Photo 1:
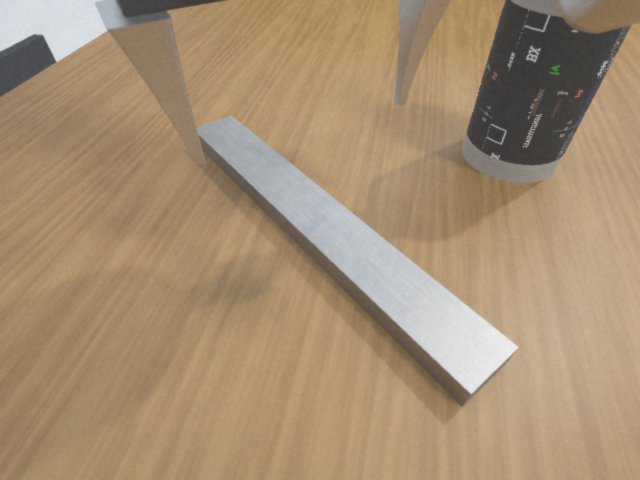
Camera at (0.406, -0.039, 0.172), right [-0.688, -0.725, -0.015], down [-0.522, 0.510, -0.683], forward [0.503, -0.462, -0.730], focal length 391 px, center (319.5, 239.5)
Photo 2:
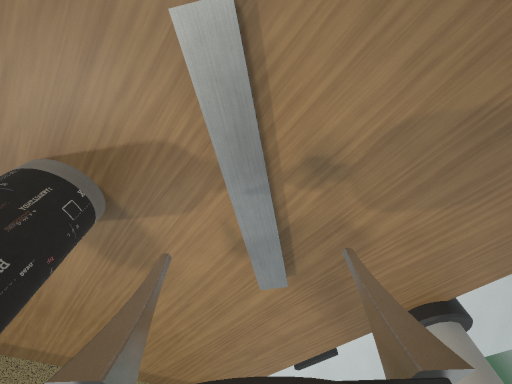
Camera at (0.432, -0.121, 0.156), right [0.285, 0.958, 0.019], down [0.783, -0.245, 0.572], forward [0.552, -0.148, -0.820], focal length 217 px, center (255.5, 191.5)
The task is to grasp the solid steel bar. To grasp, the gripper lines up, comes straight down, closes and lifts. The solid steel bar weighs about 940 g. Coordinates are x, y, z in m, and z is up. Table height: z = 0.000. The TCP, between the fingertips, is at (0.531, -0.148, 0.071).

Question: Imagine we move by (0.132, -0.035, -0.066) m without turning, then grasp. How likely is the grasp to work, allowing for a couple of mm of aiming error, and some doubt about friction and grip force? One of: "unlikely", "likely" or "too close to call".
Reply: unlikely
